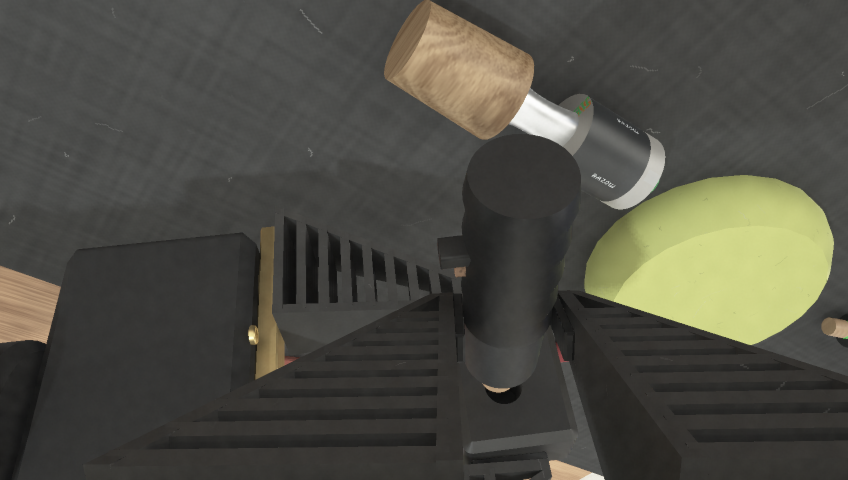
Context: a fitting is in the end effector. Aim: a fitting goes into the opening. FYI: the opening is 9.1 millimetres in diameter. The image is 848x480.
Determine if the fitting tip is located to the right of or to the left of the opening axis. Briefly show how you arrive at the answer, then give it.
Leading end at (497, 376), opening at (503, 386)
Gap along the axis ≈ 10.7 mm
Pushed straight in, it lands at (495, 394)
Its miss has a component of 7.1 px to the left
Scale that way ≈ 4.17 px/mm
Offset = 7.1 / 4.17 = 1.7 mm
Answer: Left
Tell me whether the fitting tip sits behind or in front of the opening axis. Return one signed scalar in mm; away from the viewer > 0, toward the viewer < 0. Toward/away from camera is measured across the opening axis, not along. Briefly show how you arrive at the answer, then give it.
Leading end at (497, 376), opening at (503, 386)
Gap along the axis ≈ 10.7 mm
Pushed straight in, it lands at (495, 394)
Its miss has a component of 9.3 px toward the viewer
Scale that way ≈ 3.9 px/mm
Offset = 9.3 / 3.9 = 2.4 mm
Answer: -2.4
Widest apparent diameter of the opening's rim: 38 px
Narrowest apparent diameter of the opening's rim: 35 px
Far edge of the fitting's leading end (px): (499, 360)
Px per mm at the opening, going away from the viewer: 3.9
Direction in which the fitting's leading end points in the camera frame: [0.04, 0.58, 0.81]
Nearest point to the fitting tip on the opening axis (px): (506, 367)
